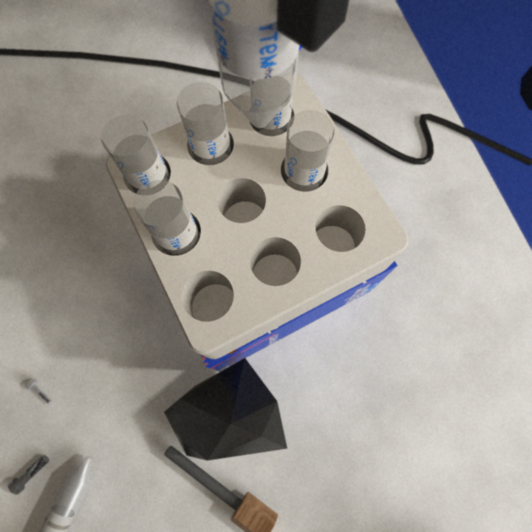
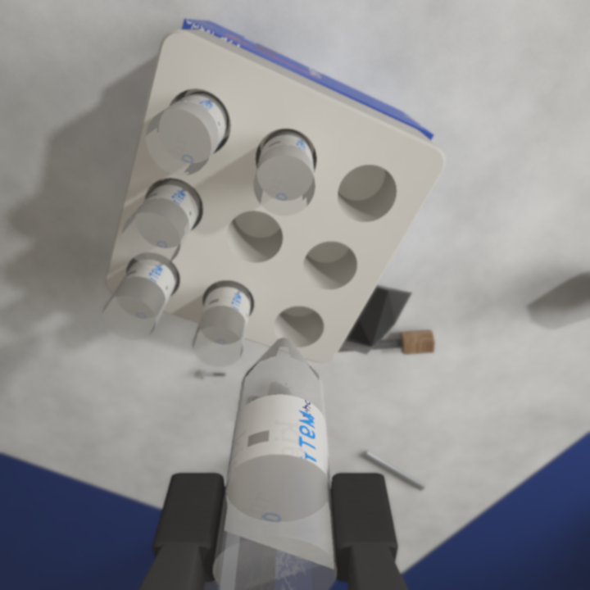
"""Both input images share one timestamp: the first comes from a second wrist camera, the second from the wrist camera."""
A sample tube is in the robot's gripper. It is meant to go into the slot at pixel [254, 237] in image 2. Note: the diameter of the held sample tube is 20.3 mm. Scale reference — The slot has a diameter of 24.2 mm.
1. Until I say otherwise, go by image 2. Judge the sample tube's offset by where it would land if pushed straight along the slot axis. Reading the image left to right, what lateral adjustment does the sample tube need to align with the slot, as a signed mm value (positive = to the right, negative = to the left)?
-13.8 mm
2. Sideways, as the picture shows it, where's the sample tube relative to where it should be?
Too far right
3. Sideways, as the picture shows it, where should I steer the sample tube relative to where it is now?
Further left
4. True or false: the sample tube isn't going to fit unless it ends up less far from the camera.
False
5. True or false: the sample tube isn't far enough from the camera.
True
